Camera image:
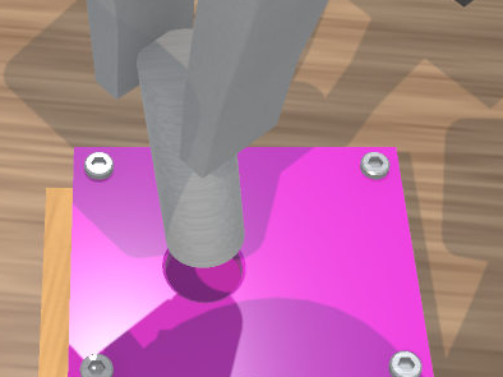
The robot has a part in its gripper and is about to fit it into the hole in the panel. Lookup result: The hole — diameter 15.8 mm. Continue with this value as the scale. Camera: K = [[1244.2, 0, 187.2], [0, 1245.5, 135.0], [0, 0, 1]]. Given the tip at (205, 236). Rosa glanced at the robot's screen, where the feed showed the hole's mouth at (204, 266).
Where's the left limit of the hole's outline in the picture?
(165, 262)
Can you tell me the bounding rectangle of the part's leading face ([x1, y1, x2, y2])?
[166, 205, 244, 267]
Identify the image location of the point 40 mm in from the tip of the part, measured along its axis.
(185, 87)
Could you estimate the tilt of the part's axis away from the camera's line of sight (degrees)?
38°
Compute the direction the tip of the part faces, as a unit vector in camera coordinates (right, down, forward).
[0.09, 0.68, 0.73]
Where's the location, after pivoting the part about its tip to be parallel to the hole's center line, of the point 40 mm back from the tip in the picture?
(218, 106)
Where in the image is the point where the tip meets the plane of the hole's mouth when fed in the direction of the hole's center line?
(200, 283)
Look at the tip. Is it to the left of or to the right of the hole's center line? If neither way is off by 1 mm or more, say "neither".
neither
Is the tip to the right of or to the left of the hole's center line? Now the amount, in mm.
left, 0.4 mm
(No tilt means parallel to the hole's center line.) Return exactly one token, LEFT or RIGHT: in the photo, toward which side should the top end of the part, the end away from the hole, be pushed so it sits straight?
RIGHT
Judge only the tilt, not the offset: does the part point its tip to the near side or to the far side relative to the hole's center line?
near side
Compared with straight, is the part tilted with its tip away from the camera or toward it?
It's tilted with its tip toward the camera.
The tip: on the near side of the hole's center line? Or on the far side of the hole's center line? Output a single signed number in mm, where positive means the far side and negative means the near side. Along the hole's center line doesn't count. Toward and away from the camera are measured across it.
-4.2
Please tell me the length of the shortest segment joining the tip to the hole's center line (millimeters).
4.2 mm
